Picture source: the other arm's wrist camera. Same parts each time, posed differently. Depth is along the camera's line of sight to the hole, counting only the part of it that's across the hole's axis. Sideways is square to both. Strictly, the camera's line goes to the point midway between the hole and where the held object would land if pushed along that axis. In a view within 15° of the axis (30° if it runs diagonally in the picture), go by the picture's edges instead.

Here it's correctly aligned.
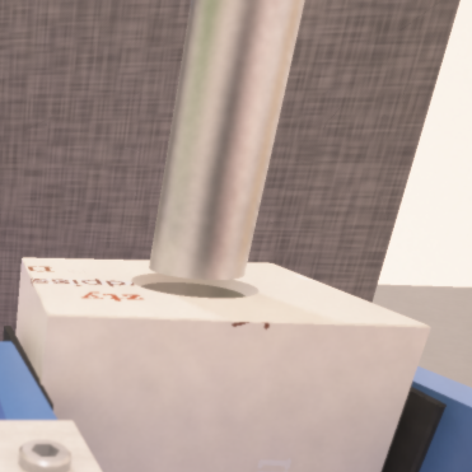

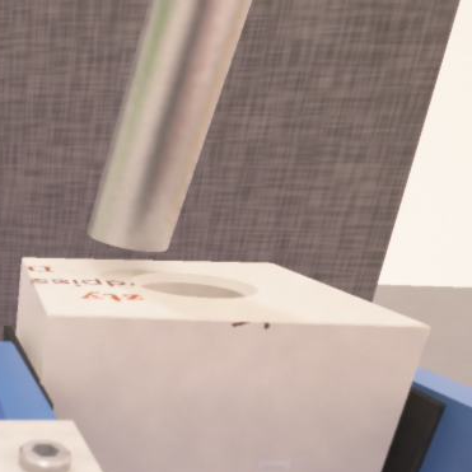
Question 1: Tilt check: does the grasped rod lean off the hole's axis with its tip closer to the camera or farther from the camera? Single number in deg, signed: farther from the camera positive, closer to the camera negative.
3
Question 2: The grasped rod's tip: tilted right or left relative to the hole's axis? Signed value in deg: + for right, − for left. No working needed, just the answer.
-9

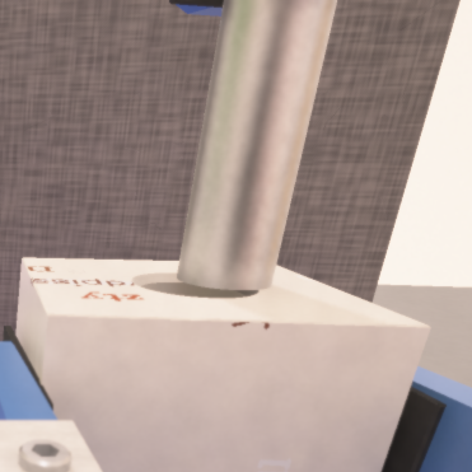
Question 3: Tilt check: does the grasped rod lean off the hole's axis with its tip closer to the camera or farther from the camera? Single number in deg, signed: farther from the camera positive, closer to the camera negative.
0
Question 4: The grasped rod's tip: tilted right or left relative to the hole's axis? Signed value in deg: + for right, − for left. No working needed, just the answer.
0

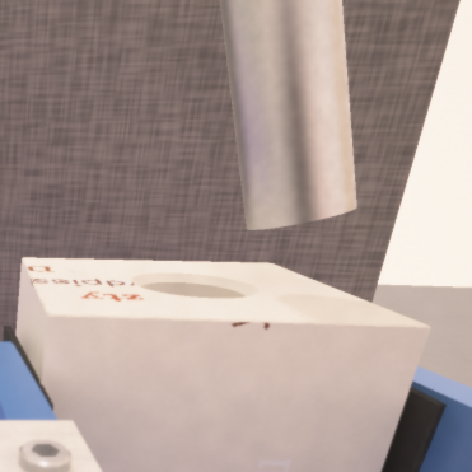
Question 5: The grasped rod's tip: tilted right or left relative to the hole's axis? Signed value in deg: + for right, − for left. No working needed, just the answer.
17

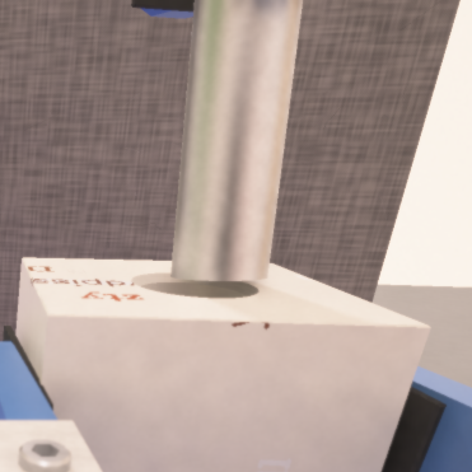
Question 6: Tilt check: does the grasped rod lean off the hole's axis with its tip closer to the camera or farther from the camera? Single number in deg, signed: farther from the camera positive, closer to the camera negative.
-6
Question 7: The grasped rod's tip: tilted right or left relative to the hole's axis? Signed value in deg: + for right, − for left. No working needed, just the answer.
5

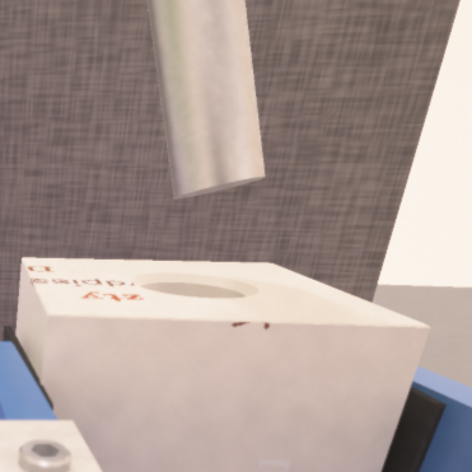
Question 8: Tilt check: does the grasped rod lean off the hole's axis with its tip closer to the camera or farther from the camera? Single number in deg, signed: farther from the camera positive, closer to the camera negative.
-7
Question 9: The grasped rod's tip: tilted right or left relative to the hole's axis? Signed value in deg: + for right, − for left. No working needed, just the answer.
17
